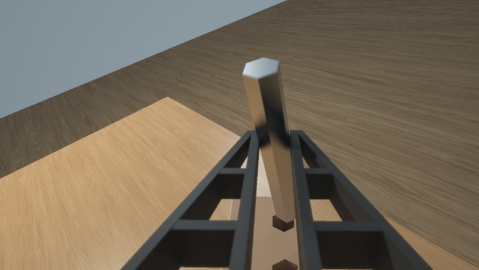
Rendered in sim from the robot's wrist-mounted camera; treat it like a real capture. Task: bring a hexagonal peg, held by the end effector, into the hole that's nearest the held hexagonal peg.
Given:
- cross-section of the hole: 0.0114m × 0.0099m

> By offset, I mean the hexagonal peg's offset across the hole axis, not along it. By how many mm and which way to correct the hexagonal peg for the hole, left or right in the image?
2 mm left
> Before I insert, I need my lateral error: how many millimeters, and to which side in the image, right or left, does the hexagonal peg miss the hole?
2 mm, right
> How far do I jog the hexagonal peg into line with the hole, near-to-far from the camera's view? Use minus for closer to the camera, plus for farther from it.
+2 mm
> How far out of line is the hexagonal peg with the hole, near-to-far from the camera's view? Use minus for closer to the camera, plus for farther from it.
-2 mm
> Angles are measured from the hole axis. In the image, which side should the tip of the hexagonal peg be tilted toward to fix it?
Left
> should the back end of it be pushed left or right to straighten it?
right
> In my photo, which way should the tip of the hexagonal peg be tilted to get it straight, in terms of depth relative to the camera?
Toward the camera
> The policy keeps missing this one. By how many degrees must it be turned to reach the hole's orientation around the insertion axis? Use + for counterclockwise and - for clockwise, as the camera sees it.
7°
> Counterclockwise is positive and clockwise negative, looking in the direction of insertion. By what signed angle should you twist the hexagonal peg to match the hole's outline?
+7°
